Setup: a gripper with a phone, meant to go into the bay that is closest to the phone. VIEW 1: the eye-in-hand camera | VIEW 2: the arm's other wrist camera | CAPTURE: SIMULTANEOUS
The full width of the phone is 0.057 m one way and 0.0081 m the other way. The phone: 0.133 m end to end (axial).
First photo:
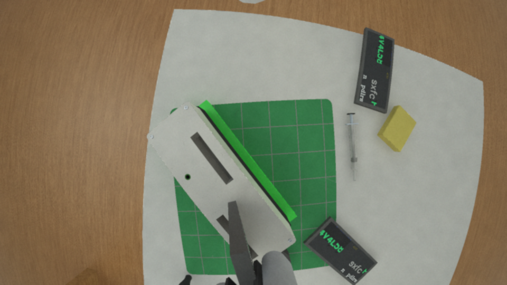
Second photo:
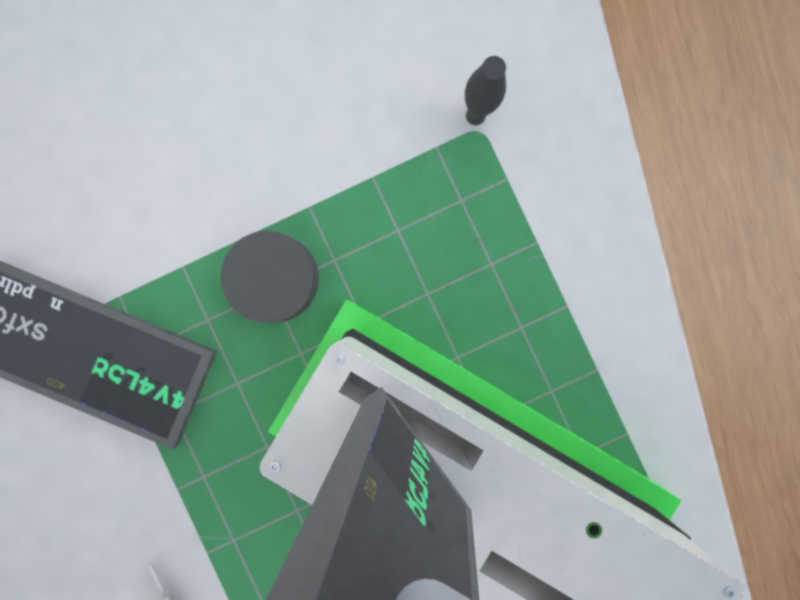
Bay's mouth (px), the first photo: [237, 238]
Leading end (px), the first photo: [239, 228]
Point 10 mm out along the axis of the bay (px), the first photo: [236, 242]
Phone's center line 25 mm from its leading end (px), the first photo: [240, 236]
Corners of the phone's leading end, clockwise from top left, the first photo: [227, 202], [235, 200], [250, 252], [242, 254]
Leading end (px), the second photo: [417, 454]
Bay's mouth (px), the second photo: [411, 421]
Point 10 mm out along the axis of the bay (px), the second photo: [411, 426]
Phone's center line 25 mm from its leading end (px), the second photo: [414, 481]
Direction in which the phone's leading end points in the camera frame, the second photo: [0.08, -0.11, 0.99]
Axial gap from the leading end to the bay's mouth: 2.1 mm
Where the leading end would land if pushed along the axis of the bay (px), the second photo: [417, 452]
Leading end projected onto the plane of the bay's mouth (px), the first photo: [239, 227]

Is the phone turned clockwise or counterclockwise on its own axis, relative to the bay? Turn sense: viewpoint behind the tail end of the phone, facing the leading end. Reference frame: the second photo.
Clockwise

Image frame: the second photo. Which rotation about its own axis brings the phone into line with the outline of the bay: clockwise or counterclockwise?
Counterclockwise

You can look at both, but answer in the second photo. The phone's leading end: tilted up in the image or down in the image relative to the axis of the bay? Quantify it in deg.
7° up

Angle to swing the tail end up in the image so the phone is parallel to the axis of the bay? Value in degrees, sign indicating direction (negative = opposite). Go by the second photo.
7

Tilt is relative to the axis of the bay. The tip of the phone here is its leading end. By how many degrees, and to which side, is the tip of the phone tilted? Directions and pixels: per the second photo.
4° to the right

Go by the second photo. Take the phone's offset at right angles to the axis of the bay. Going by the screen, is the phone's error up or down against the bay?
The error is down on the screen.

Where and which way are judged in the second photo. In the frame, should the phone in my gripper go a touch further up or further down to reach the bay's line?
up

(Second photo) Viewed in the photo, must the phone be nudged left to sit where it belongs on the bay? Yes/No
Yes

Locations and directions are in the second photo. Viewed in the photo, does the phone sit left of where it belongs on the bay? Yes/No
No
